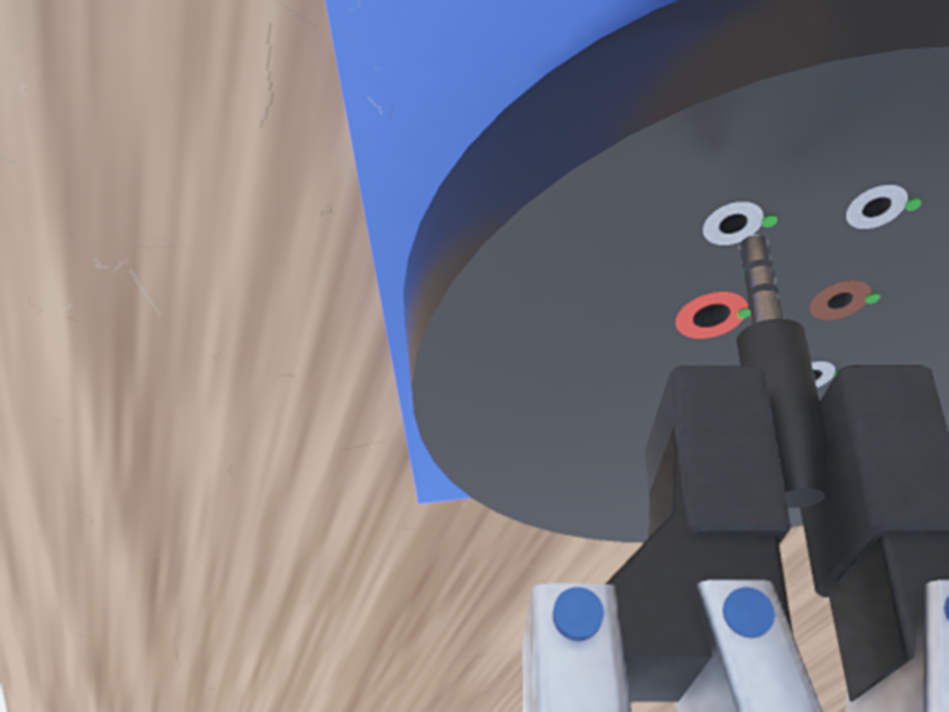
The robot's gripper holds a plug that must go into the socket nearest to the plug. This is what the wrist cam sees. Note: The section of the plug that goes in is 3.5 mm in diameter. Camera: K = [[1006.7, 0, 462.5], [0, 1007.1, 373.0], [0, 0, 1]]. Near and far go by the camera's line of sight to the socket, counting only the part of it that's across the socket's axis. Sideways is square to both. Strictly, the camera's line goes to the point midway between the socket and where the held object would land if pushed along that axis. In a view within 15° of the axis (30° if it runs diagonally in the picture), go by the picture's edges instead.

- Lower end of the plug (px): (753, 240)
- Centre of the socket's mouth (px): (733, 223)
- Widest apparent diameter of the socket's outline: 31 px
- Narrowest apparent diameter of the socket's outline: 19 px
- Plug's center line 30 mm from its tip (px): (793, 463)
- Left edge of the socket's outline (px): (718, 229)
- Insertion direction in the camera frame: [-0.11, -0.80, 0.59]
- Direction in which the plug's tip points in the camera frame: [0.00, -0.86, 0.51]
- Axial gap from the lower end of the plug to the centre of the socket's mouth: 8.8 mm
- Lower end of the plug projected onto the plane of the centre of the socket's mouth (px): (734, 190)
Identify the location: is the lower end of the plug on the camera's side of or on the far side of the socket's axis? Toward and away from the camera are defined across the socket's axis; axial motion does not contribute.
Camera's side
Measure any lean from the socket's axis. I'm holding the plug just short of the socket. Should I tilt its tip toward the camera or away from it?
Away from the camera.
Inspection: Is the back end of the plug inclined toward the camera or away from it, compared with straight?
The back end is inclined 2° away from the camera.
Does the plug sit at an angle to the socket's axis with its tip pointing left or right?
Right
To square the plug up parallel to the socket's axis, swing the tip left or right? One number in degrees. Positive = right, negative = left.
-8
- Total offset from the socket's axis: 6.3 mm
